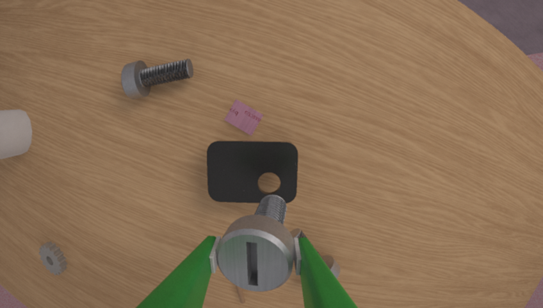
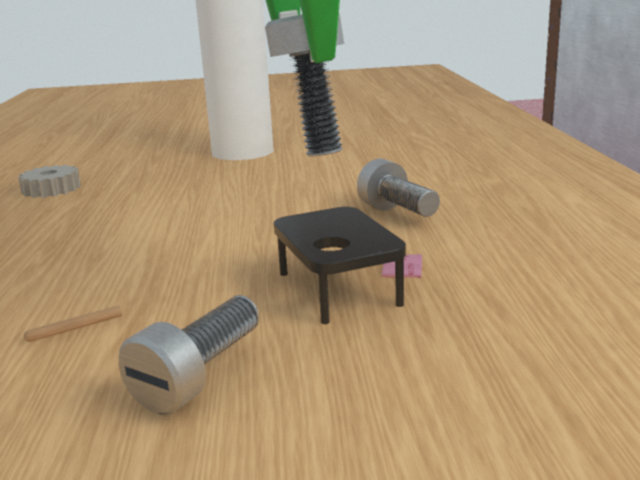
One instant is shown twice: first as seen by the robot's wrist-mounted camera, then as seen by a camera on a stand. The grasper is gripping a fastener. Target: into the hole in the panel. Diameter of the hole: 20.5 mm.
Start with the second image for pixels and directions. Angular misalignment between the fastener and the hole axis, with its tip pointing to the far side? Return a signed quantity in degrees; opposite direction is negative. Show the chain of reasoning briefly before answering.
If it were straight, the fastener would be seen about 76° from end-on
It's seen about 82° from end-on
Its back end leans 82 - 76 = 6° to the far side, so its tip points to the near side
Answer: -6
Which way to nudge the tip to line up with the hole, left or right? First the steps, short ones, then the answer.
Tip at (324, 152), hole at (331, 243)
Gap along the axis ≈ 53.0 mm
Pushed straight in, it lands at (329, 246)
Its miss has a component of 2.5 px left
Scale that way ≈ 1.81 px/mm
Offset = 2.5 / 1.81 = 1.4 mm
Answer: Right
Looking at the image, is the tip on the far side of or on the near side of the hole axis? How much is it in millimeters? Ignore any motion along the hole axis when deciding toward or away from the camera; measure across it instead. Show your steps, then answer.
The second image: tip at (324, 152), hole at (331, 243)
The first image: tip at (273, 206), hole at (269, 183)
Let g be the gap along the axis, d the offset away from the second image's camera, and s the offset to the right in the second image
s ≈ -1.4 mm
In the second image it looks 47.7 mm out along the axis: 0.93 g + 0.37 d = 47.7
In the first image it looks 3.5 mm across the axis (right is positive): -0.94 d + 0.34 s = 3.5
Solving: g = 53.0 mm, d = -4.2 mm
Answer: Near side, 4.2 mm
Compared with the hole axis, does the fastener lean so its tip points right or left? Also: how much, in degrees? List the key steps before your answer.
Tip at (324, 152)
50 mm back along its center line: (308, 55)
If it were straight, that would be at (320, 54)
The difference has a component of 12.2 px left
At about 2.0 px/mm, that's 12.2 / 2.0 = 6.1 mm
Its back end leans asin(6.1 / 50) = 7° that way, so its tip points right
Answer: Right, 7 degrees
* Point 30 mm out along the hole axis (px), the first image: (268, 193)
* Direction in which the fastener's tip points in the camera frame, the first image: [0.14, -0.22, 0.97]
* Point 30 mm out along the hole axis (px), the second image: (329, 192)
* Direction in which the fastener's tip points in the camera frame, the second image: [0.17, 0.95, 0.26]
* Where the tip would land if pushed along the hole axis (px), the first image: (272, 186)
